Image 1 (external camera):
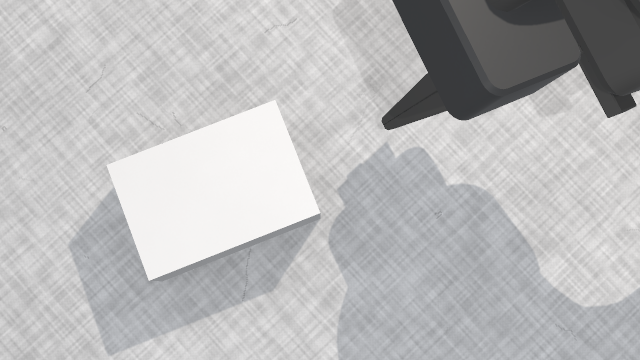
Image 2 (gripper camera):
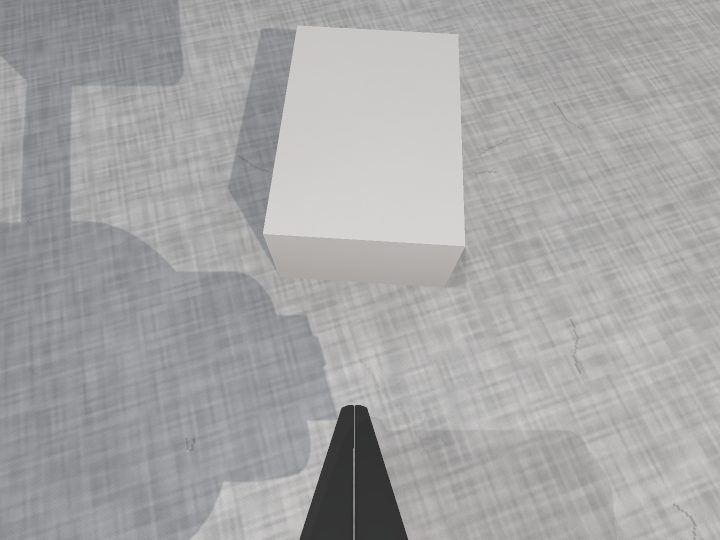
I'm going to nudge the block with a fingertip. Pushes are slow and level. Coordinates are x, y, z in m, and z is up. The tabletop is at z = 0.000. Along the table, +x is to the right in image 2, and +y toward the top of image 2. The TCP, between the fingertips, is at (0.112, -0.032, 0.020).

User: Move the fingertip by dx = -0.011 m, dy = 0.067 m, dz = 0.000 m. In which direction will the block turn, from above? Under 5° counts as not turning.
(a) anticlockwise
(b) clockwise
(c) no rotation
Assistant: b

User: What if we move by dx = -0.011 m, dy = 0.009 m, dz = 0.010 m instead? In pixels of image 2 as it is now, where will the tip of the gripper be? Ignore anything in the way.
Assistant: (311, 369)
